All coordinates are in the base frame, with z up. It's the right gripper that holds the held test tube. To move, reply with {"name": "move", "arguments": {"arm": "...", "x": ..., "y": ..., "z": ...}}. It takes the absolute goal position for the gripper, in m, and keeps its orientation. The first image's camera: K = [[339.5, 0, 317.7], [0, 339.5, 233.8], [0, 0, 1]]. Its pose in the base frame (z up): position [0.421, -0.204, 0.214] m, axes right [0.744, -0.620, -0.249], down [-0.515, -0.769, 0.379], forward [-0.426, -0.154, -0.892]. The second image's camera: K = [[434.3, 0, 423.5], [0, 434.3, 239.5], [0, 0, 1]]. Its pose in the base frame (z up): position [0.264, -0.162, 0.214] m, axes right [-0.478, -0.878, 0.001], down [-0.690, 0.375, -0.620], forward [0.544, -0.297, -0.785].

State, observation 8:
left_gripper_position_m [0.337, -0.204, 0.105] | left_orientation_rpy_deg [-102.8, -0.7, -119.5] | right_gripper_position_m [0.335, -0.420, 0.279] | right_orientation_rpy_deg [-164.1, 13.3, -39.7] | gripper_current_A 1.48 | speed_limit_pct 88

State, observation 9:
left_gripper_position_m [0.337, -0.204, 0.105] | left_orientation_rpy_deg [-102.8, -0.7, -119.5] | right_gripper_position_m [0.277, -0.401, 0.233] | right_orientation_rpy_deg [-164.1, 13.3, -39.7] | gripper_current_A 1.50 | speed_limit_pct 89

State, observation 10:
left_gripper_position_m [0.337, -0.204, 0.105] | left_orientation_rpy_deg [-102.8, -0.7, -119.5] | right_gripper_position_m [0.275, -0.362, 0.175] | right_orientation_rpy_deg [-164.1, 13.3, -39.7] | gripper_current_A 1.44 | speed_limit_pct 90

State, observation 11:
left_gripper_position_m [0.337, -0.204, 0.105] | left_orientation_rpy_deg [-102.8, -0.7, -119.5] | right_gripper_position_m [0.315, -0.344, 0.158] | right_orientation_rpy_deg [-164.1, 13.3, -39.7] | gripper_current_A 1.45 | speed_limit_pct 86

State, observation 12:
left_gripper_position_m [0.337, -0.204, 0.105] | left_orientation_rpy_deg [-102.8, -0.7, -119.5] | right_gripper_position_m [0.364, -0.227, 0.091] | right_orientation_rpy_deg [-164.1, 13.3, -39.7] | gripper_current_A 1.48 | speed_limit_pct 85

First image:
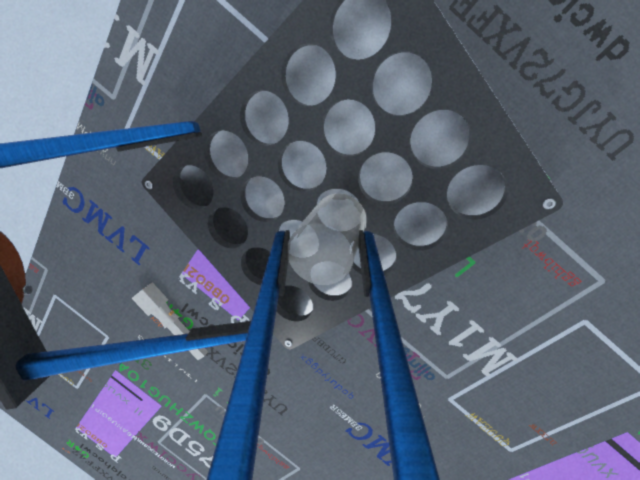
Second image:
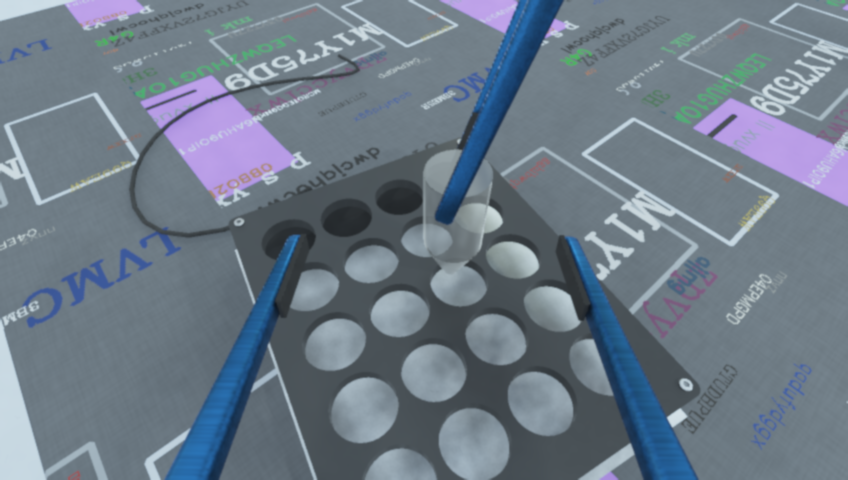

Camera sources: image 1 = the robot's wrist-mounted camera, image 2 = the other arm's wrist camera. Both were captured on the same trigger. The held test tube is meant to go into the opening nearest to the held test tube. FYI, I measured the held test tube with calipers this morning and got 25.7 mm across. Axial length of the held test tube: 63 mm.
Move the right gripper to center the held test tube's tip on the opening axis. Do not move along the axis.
{"name": "move", "arguments": {"arm": "right", "x": 0.356, "y": -0.227, "z": 0.091}}
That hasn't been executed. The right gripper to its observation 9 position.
{"name": "move", "arguments": {"arm": "right", "x": 0.277, "y": -0.401, "z": 0.233}}
